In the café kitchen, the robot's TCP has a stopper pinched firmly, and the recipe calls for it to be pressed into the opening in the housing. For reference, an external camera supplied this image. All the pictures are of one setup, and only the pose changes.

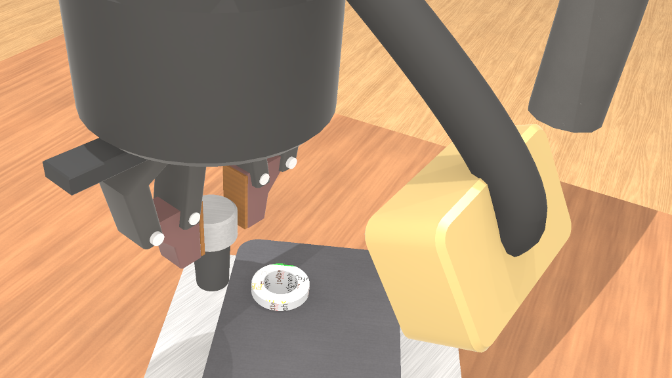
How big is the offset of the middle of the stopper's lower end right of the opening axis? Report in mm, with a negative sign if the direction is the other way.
-27.3
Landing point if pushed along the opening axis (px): (213, 301)

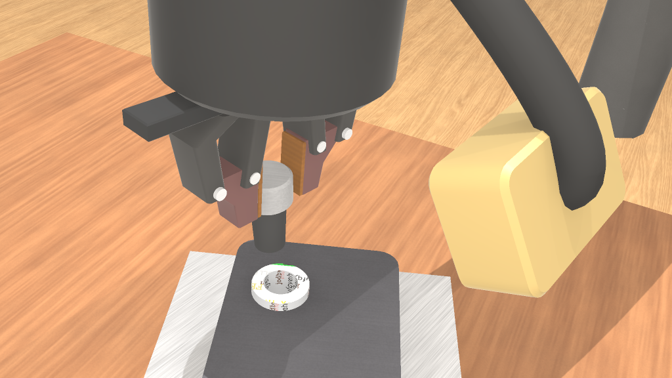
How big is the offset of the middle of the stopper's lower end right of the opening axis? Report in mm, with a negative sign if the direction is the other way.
-5.0
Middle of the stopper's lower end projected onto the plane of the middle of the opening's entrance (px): (269, 274)

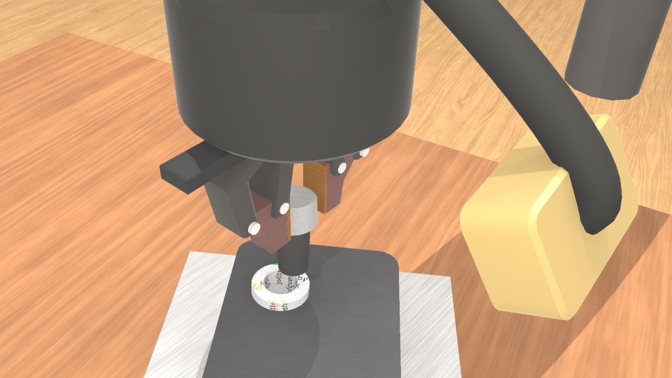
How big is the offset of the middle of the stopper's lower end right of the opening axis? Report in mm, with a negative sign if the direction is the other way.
5.0
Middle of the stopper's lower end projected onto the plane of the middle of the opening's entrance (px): (292, 273)

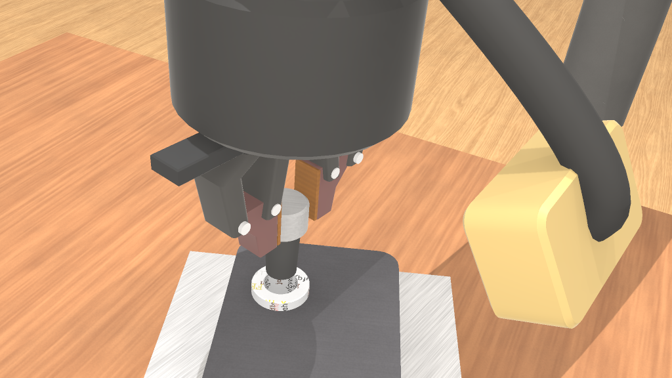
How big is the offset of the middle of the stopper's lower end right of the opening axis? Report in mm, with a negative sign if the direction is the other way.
0.0
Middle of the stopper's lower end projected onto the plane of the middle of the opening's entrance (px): (280, 282)

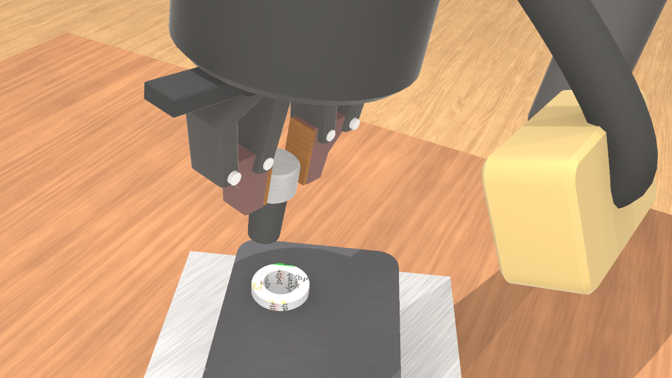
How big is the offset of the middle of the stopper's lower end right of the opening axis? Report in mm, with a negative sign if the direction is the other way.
-7.4
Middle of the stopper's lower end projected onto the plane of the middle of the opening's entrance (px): (262, 284)
